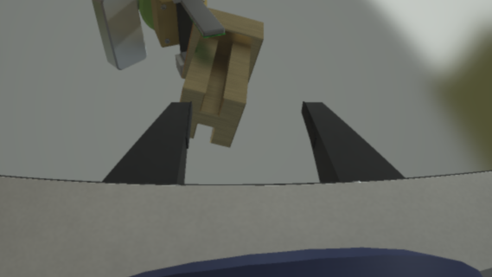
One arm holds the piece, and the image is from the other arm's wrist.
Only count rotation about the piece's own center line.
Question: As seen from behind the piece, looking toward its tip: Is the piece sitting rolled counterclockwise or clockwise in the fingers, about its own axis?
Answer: Counterclockwise
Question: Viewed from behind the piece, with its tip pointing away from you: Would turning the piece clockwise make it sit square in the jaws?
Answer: Yes
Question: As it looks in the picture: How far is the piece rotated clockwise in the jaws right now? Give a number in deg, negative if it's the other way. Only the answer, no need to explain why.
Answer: 15
